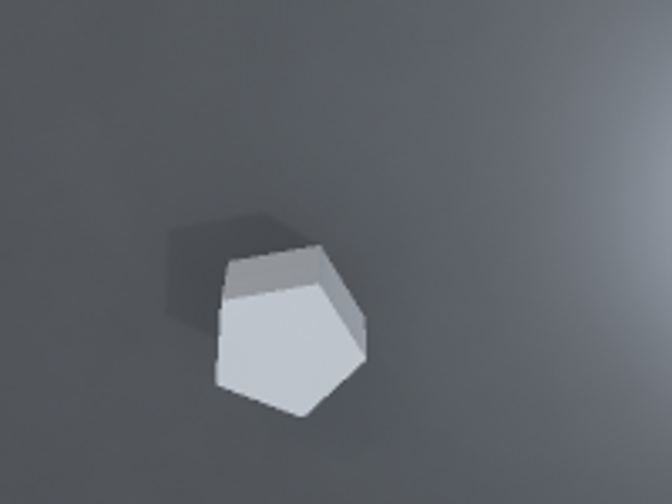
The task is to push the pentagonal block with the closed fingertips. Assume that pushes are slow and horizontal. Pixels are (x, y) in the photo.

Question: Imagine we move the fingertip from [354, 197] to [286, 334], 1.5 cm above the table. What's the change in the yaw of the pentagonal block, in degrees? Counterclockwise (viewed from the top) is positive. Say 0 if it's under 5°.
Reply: 0
